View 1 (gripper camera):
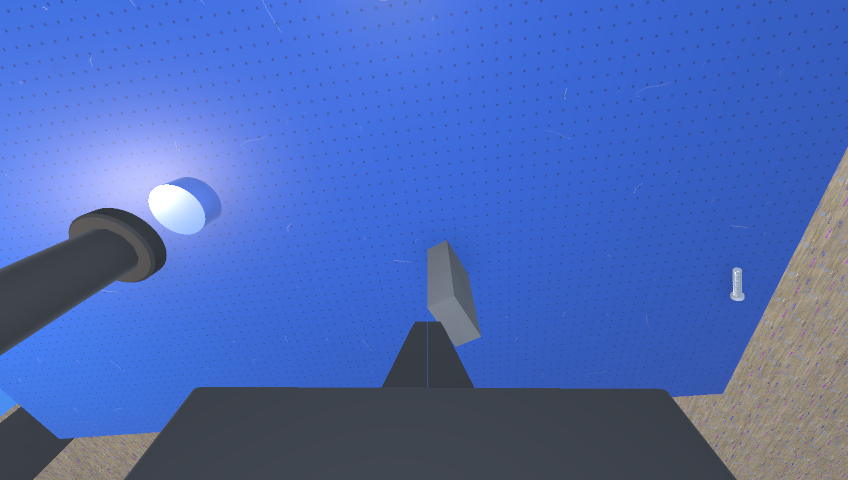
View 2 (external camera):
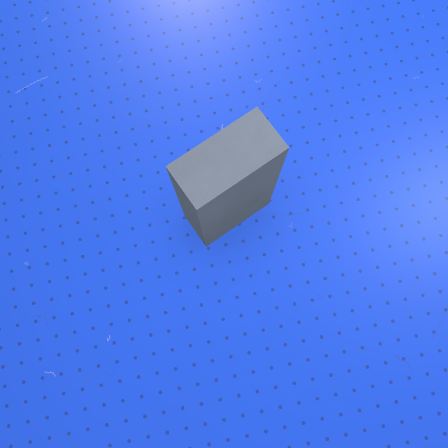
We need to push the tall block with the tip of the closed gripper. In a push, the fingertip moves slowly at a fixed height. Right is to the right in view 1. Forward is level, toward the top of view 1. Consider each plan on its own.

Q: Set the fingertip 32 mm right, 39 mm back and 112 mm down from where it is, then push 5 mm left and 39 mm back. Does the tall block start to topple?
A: Yes.

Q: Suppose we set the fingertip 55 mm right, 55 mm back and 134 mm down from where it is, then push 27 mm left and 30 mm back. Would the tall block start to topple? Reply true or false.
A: true
